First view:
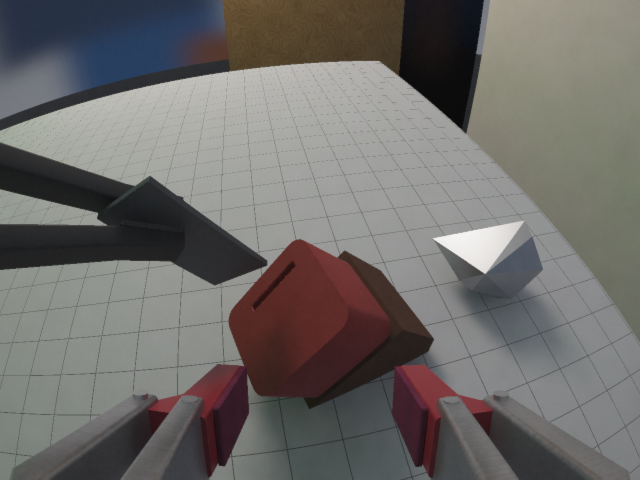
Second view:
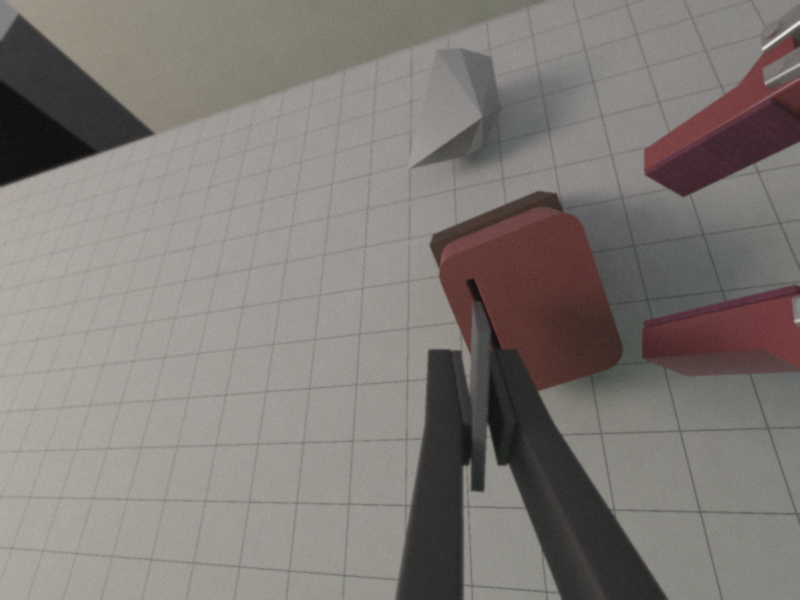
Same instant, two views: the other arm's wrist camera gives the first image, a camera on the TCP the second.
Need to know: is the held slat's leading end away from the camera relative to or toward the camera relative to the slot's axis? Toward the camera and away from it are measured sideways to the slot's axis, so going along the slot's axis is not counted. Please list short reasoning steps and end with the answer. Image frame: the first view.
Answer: The first view: tip at [240, 273], slot at [272, 286]
The second view: tip at [474, 346], slot at [485, 318]
Let g be the gap along the axis, d the offset away from the first view's camera, and s the offset downward in the first view
s ≈ -0.7 mm
In the first view it looks 16.5 mm out along the axis: 0.75 g + 0.67 d = 16.5
In the second view it looks -5.9 mm across the axis (right is positive): -0.76 d + 0.65 s = -5.9
Solving: g = 15.6 mm, d = 7.2 mm
So: away
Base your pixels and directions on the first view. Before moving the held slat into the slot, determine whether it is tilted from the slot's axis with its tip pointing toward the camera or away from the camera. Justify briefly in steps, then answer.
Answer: If it were straight, the held slat would be seen about 54° from end-on
It's seen about 46° from end-on
Its tail end leans 54 - 46 = 8° toward the camera, so its tip points away from the camera
So: away
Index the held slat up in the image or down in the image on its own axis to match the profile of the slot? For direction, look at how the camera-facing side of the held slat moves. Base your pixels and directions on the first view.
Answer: up
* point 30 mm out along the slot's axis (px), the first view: [223, 269]
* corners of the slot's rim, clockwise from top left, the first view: [292, 261], [294, 265], [253, 310], [251, 305]
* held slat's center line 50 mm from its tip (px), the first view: [160, 224]
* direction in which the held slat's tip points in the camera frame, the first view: [0.46, 0.42, 0.78]
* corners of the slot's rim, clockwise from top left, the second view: [466, 281], [474, 278], [504, 353], [496, 356]
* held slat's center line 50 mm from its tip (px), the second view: [478, 384]
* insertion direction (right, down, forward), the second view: [0.12, -0.27, 0.96]
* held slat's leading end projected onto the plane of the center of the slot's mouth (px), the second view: [473, 331]
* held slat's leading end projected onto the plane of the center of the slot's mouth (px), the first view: [263, 282]
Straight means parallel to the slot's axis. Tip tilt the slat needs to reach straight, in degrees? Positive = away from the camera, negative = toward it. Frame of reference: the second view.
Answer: -11°
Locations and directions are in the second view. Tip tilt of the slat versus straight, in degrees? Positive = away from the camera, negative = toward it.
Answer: +11°
